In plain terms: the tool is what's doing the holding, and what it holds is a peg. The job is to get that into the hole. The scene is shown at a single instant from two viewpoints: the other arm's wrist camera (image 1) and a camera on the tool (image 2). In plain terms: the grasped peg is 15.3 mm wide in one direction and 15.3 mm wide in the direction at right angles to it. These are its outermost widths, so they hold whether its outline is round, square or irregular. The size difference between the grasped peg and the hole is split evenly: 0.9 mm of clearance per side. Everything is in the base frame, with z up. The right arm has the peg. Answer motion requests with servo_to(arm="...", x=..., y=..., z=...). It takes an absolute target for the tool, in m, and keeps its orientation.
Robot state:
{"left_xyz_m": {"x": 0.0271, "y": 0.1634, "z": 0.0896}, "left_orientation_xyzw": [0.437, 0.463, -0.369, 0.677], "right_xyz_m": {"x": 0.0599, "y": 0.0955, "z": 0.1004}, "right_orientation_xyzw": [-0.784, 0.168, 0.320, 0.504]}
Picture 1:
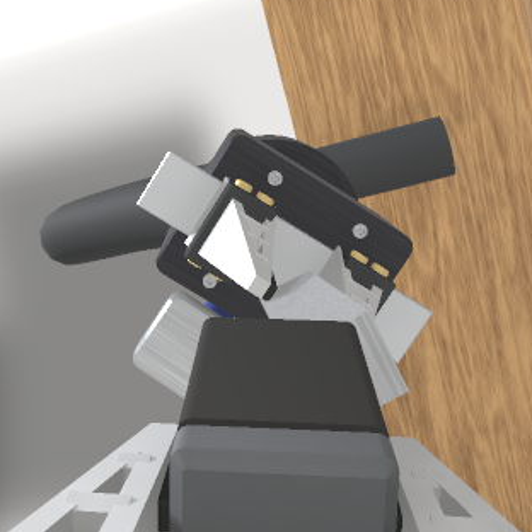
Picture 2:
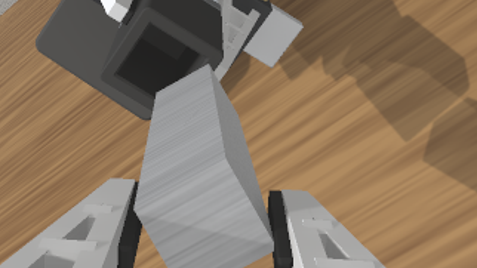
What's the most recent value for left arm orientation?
[0.437, 0.463, -0.369, 0.677]
